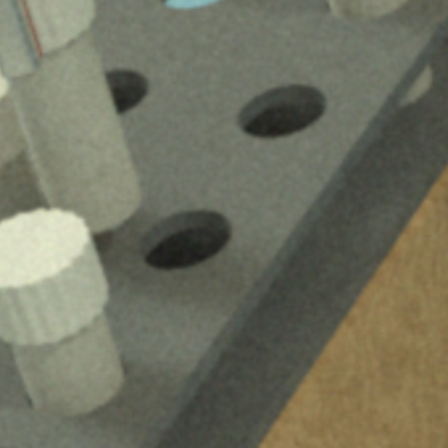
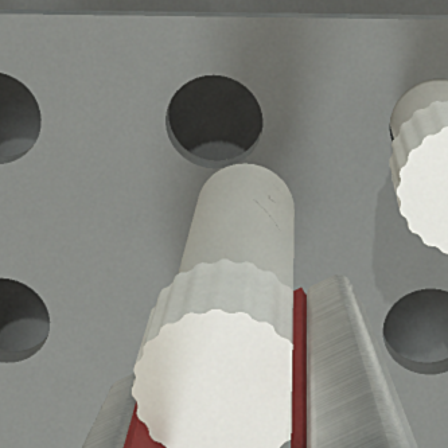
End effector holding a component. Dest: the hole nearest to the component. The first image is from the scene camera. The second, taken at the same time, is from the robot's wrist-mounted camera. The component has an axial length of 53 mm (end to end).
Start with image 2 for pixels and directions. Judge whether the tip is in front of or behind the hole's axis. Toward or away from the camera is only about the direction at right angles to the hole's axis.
behind
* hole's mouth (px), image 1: [185, 239]
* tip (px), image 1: [99, 209]
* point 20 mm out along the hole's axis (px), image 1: [157, 150]
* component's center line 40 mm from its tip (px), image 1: [37, 24]
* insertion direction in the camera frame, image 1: [0.25, 0.80, 0.54]
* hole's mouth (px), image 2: [214, 122]
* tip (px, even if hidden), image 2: [245, 207]
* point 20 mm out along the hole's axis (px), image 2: [202, 162]
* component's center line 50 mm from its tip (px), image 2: [221, 378]
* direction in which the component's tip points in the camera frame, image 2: [0.04, -0.20, 0.98]
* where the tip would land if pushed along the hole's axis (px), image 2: [249, 184]
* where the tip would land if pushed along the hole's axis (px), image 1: [113, 253]
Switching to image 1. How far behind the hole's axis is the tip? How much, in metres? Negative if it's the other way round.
0.0027
